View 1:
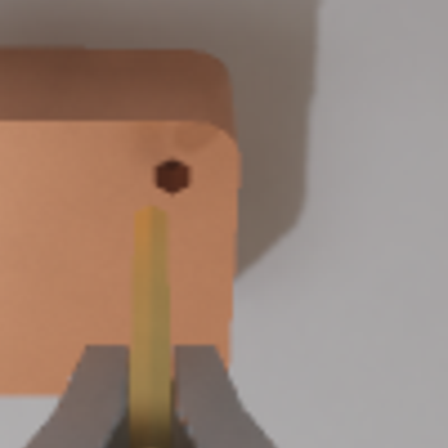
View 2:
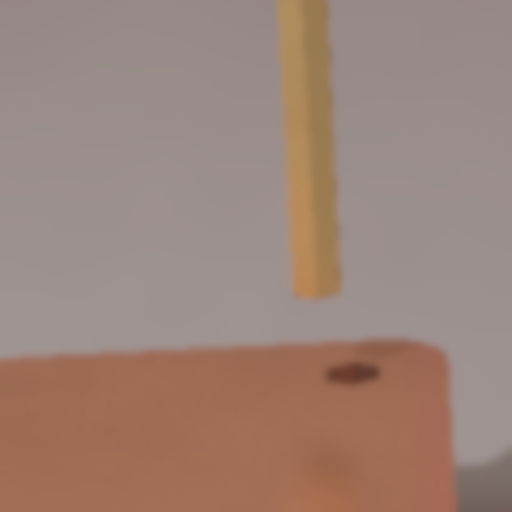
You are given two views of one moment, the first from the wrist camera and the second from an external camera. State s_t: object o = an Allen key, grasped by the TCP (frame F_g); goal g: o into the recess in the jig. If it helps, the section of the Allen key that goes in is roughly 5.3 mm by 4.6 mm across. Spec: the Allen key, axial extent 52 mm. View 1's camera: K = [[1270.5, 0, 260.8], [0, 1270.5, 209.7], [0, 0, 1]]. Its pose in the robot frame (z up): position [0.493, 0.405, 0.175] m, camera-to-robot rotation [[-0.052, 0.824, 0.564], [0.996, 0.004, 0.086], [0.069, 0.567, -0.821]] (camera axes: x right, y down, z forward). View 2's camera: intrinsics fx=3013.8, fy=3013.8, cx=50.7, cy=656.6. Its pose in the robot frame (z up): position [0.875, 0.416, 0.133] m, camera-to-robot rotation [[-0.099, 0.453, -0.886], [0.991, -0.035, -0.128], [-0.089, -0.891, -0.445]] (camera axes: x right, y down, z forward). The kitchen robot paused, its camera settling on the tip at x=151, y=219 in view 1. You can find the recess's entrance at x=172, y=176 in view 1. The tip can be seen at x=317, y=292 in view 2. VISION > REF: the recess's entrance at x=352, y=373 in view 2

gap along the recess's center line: 9 mm
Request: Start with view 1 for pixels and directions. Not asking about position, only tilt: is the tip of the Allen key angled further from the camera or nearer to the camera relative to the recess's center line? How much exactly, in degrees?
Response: 0 degrees
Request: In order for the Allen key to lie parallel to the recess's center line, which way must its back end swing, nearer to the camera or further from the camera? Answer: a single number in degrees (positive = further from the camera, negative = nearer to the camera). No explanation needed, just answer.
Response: 0
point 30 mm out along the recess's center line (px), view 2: x=338, y=80
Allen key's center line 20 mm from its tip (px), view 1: x=150, y=310
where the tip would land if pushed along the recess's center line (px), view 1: x=151, y=182
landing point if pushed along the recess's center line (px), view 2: x=322, y=378
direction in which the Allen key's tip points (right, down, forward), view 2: [0.09, 0.89, 0.45]
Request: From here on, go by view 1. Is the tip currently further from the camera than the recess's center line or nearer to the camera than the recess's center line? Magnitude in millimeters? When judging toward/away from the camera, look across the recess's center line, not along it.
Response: 1 mm further
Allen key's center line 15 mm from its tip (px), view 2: x=309, y=144
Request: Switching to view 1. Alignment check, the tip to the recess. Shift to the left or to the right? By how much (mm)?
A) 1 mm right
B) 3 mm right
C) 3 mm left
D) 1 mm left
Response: B
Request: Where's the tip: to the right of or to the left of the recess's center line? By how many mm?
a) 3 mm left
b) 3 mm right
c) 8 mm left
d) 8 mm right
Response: a
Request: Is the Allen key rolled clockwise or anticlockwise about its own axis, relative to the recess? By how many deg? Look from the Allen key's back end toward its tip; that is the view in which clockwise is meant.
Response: Hard to tell from this view: probably between 18 degrees clockwise and 16 degrees anticlockwise. A closer look or another angle would help.
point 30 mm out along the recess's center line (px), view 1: x=175, y=308
